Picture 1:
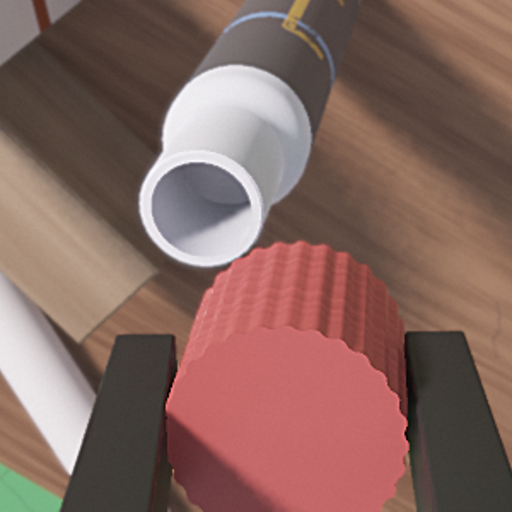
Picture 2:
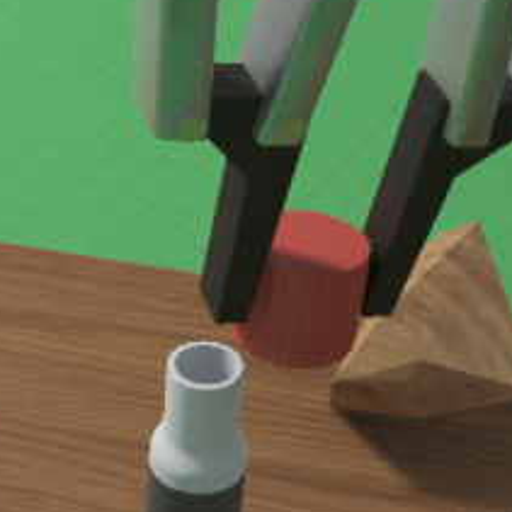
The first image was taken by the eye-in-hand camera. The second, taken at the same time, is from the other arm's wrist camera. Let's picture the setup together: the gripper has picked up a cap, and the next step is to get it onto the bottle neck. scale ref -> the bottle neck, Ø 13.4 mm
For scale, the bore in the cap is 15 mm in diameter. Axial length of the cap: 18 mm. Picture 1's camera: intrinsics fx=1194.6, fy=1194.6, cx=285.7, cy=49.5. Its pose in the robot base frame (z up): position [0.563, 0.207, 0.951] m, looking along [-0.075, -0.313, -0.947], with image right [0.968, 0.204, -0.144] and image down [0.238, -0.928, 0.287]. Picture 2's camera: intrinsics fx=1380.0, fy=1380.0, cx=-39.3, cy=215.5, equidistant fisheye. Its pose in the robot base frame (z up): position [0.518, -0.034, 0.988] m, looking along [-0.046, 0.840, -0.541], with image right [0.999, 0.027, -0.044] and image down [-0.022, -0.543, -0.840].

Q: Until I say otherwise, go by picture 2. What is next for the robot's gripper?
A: Swing the cap's back end 5 degrees closer to the camera, pivoting on its leading end. Move the cap 14.3 mm left and 2.9 mm farther from the camera. Then guide it straight on.
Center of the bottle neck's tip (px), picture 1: (201, 210)
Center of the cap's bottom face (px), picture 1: (299, 340)
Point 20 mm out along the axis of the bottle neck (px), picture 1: (154, 302)
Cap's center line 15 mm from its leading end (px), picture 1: (287, 421)
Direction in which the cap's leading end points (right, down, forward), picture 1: [0.08, -0.23, 0.97]
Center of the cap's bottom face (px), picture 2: (293, 334)
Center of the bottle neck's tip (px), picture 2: (206, 364)
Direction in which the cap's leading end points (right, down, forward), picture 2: [-0.01, 0.88, 0.48]
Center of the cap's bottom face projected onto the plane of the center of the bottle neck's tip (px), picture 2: (287, 382)
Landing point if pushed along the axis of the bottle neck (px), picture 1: (313, 288)
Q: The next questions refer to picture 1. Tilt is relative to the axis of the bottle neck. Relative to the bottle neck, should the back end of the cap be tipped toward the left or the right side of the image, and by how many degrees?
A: Toward the left side, 2 degrees
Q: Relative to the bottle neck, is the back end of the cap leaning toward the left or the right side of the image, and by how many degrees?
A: Toward the right side, 2 degrees
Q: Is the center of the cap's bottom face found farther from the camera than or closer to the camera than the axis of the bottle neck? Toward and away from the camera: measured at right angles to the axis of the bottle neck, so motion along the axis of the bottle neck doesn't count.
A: Farther
